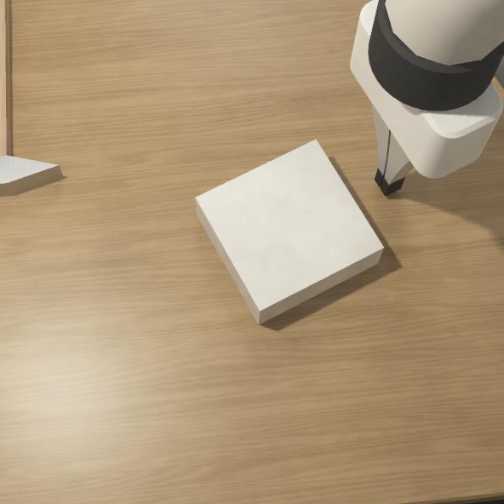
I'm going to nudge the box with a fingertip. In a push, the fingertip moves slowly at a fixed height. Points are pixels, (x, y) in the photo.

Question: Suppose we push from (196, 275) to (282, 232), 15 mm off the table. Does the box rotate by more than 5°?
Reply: No.
